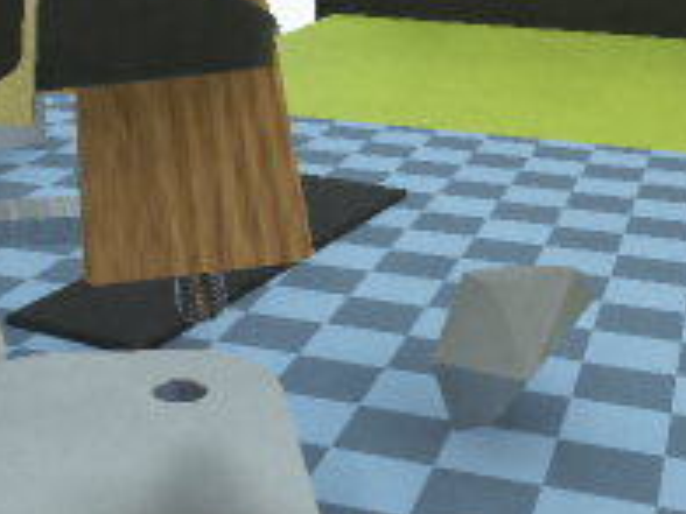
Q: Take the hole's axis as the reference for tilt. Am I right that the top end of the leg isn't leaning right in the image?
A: Yes
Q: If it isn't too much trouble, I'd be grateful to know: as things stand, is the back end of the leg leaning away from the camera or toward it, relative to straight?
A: Toward
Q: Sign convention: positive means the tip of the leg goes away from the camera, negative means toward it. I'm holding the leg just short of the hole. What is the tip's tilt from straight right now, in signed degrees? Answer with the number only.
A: 13
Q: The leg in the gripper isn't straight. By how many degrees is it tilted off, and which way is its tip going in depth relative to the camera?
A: 13°, tip away from the camera
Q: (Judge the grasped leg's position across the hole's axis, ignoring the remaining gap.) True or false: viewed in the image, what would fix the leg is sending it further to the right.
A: False
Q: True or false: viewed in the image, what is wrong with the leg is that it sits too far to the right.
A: True
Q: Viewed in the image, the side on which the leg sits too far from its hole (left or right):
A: Right
